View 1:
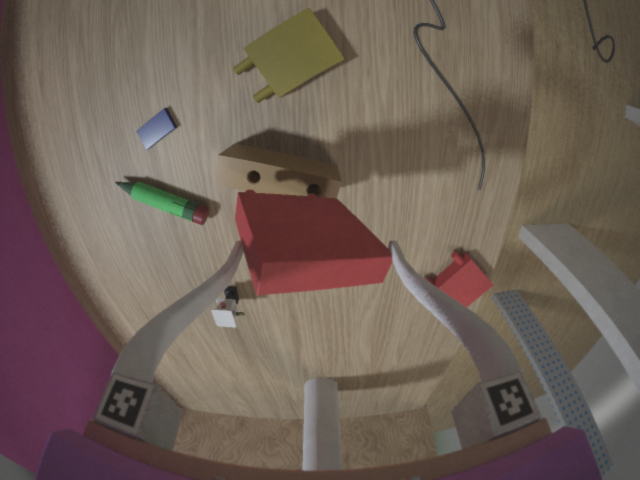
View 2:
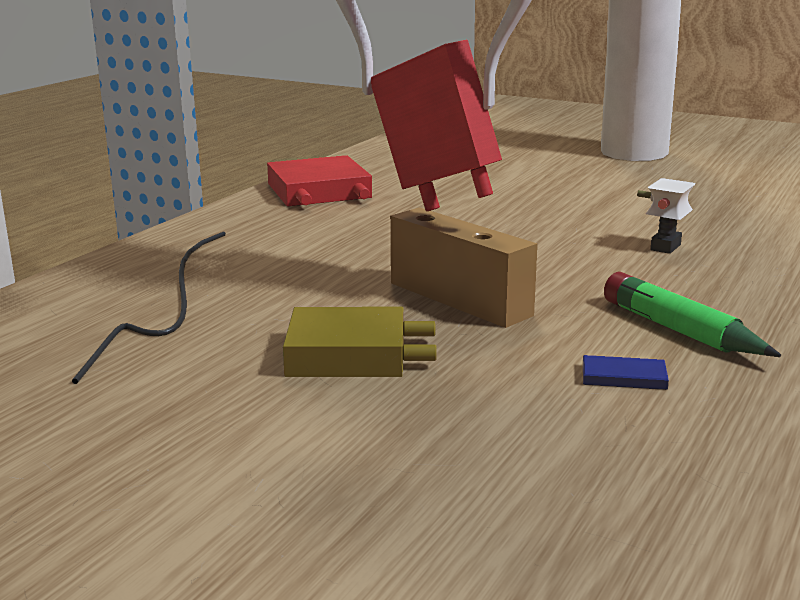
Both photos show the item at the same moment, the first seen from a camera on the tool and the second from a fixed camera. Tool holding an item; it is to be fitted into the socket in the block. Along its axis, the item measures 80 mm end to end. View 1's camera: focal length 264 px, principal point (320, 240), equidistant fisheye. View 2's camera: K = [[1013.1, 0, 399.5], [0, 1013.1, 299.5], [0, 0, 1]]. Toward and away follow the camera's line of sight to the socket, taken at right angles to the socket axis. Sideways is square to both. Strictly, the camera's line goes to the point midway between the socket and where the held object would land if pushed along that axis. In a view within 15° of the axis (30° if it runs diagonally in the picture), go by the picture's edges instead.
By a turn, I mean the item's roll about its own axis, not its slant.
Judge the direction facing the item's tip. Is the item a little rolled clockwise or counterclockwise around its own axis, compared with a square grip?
counterclockwise
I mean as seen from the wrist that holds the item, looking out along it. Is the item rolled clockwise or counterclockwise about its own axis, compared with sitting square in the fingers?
clockwise
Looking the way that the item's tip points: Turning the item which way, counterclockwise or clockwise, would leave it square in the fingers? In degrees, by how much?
counterclockwise, 15 degrees
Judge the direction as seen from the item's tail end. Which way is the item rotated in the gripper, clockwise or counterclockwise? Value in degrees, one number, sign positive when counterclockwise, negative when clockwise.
-15
